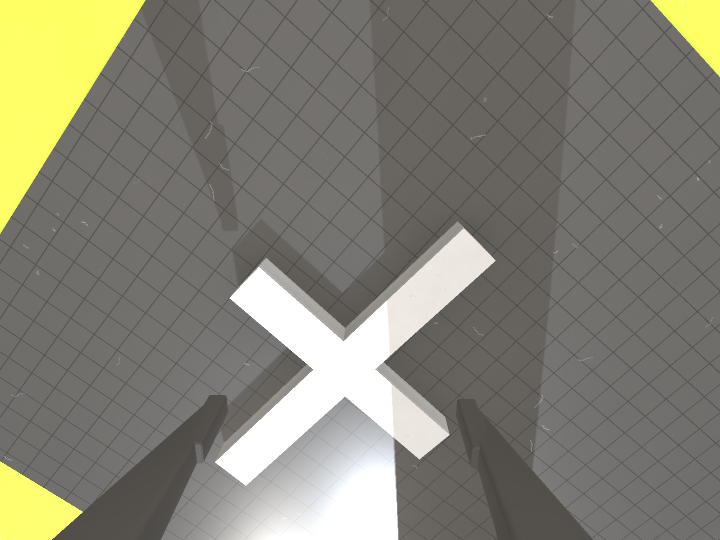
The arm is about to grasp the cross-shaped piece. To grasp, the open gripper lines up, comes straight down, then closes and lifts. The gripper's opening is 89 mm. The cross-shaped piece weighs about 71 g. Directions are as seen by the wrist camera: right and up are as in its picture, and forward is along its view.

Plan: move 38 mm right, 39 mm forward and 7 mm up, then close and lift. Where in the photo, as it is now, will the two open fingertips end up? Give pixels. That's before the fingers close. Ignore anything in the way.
(331, 365) and (520, 368)

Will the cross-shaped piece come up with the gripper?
No

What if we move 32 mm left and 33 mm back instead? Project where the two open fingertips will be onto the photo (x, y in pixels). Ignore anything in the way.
(98, 433) and (375, 437)

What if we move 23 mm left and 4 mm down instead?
(168, 415) and (396, 418)

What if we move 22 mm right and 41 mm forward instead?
(298, 379) and (486, 382)

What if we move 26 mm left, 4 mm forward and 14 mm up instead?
(165, 365) and (388, 369)
